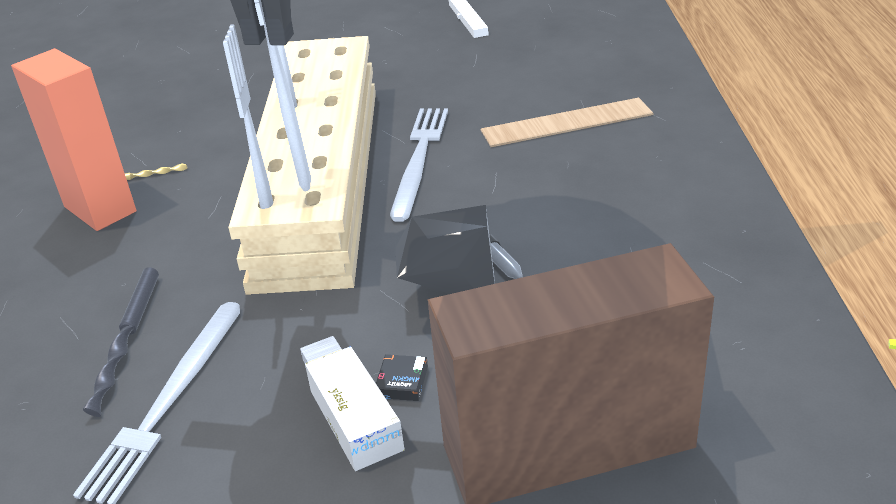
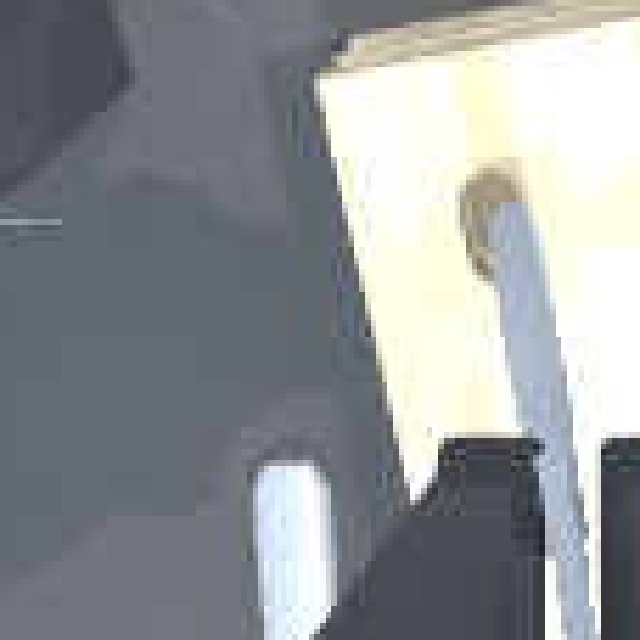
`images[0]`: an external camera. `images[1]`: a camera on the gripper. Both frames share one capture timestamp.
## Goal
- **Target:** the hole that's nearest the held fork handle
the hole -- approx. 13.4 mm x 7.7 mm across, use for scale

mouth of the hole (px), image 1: (312, 198)
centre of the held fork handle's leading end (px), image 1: (306, 188)
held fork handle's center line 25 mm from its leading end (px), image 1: (295, 143)
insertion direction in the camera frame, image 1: [0.08, 0.80, 0.60]
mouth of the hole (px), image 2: (496, 229)
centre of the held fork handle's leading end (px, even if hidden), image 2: (514, 242)
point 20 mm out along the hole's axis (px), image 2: (489, 267)
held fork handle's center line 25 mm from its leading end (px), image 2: (525, 309)
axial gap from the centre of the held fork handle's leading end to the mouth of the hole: 5.8 mm
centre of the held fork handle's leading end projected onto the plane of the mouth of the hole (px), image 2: (515, 231)
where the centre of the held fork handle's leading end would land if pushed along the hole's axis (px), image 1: (308, 197)
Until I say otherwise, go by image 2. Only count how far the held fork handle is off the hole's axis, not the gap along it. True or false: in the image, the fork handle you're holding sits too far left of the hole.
False
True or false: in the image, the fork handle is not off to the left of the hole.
True
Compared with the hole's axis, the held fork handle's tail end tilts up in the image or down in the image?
down
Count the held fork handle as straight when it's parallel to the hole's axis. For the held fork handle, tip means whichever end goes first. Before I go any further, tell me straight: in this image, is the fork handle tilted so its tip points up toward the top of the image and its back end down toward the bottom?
Yes
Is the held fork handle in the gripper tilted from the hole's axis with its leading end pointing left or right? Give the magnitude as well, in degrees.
left, 4 degrees
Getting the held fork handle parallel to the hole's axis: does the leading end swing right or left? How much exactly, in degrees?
right, 4 degrees
